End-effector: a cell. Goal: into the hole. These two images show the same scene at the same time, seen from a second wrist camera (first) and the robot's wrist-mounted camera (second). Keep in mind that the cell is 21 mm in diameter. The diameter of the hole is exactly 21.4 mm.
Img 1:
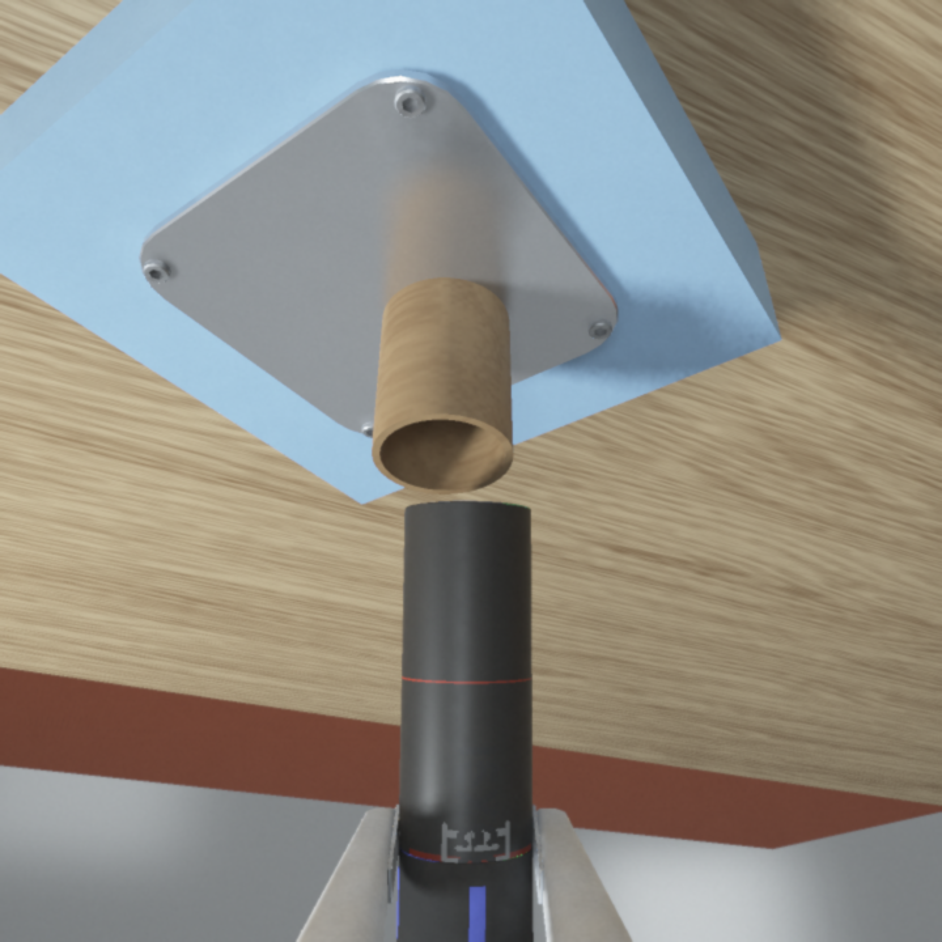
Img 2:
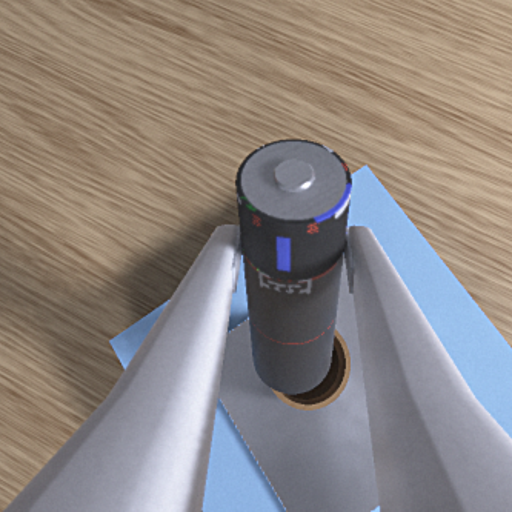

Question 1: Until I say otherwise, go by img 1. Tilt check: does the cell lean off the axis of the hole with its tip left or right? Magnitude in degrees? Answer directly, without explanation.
0 degrees

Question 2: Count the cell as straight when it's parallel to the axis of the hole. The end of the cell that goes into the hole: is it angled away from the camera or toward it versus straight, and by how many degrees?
Toward the camera, 24°

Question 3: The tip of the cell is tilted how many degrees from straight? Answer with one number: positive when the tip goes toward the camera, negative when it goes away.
+24°

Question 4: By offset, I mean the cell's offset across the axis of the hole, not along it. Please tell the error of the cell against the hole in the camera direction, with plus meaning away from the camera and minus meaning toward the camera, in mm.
+2 mm

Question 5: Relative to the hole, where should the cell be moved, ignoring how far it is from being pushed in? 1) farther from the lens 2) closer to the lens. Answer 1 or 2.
2

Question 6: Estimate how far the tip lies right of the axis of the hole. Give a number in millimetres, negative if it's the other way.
4
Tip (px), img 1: [468, 507]
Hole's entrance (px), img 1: [442, 457]
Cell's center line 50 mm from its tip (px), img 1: [465, 824]
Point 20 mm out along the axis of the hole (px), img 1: [439, 562]
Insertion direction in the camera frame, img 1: [0.00, -0.84, 0.55]
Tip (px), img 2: [292, 354]
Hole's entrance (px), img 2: [307, 362]
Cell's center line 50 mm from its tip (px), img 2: [293, 243]
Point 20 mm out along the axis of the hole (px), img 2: [309, 362]
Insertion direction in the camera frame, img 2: [-0.01, 0.37, 0.93]
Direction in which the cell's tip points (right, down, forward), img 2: [-0.01, 0.72, 0.70]
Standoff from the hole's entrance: 9 mm
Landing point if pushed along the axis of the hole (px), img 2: [292, 355]
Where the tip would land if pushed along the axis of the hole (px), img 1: [468, 463]
